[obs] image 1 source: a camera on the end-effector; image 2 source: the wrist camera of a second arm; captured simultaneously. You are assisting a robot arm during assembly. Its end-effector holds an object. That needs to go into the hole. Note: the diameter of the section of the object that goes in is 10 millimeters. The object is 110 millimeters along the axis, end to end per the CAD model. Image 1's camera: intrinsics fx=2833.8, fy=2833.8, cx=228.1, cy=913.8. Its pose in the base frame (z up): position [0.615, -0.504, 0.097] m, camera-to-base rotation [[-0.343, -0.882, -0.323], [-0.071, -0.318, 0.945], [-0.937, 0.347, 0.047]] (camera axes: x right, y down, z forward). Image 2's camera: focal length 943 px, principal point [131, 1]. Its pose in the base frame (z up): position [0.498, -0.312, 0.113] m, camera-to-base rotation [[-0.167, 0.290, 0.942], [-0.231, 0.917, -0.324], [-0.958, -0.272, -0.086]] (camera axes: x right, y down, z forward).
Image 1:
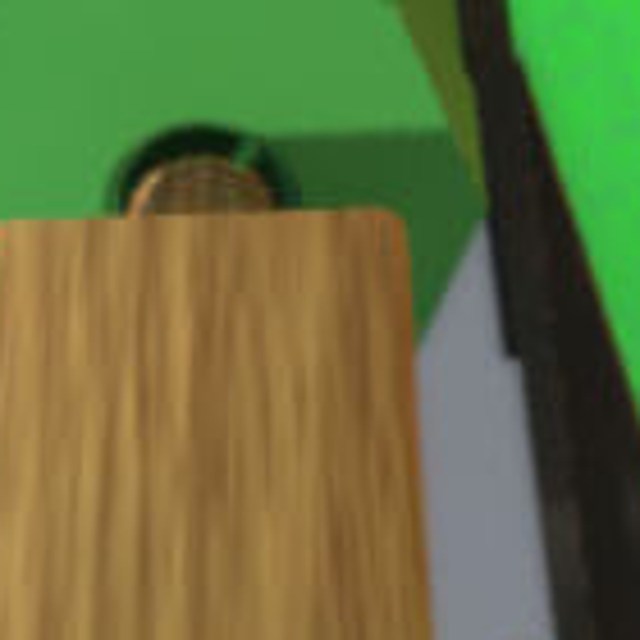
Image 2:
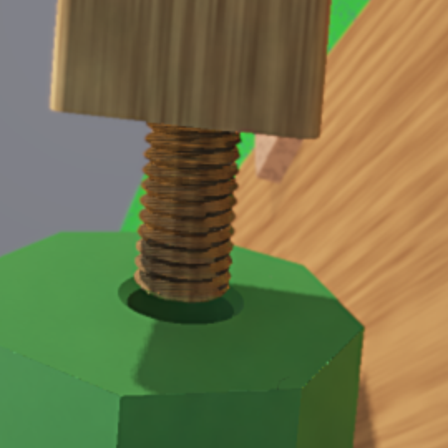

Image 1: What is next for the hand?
It's lined up and straight, so push it straight in.
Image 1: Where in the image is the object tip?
[203, 221]
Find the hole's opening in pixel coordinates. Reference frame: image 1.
[203, 210]
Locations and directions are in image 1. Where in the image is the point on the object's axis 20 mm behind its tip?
[201, 402]
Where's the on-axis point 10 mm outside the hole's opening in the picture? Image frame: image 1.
[202, 296]
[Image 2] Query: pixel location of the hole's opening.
[180, 296]
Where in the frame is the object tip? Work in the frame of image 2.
[181, 283]
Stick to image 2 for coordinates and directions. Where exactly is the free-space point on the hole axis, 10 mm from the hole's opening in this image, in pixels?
[188, 201]
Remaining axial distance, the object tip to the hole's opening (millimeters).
1 mm
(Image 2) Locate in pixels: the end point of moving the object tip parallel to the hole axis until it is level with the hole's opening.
[180, 296]
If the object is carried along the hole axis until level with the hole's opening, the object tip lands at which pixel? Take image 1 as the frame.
[203, 210]
